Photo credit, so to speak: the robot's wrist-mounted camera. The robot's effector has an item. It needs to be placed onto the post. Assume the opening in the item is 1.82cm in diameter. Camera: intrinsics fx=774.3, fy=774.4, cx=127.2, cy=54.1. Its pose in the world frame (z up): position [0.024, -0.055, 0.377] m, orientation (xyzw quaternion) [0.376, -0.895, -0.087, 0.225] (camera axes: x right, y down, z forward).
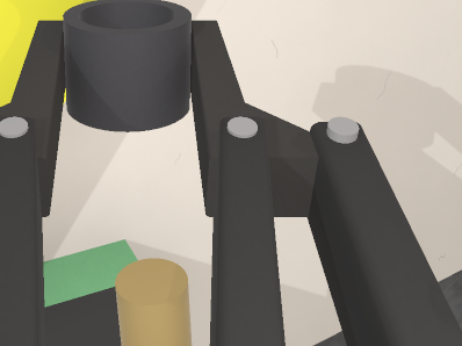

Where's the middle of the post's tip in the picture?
[151, 280]
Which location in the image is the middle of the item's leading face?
[128, 106]
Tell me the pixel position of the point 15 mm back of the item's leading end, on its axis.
[127, 33]
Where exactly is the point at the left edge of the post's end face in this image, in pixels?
[115, 283]
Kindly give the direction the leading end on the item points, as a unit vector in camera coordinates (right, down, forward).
[0.01, 0.94, 0.33]
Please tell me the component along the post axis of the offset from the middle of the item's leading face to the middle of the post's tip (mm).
44.4 mm
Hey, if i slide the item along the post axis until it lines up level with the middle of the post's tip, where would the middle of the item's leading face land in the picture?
[144, 290]
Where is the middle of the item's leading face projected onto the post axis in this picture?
[136, 99]
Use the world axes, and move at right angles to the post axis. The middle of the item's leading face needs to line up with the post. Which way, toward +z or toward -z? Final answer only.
-z
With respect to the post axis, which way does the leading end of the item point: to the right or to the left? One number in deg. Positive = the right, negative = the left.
-4
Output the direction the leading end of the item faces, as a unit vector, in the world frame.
[-0.76, 0.65, 0.02]
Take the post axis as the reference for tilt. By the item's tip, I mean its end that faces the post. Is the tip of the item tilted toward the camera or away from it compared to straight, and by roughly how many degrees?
Toward the camera, 2°
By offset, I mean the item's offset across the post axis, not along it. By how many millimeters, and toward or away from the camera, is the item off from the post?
3.0 mm toward the camera.
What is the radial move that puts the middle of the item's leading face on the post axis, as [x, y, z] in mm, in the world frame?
[-1.5, -2.1, -2.3]
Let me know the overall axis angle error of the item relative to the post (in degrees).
5°
